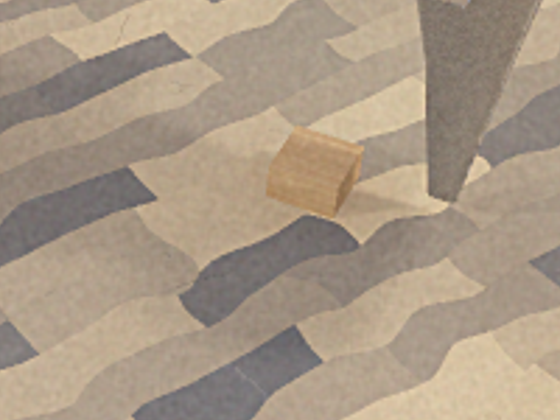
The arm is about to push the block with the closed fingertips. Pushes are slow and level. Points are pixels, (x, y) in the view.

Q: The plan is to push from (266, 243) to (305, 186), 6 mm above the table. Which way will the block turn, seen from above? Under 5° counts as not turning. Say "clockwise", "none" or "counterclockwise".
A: none
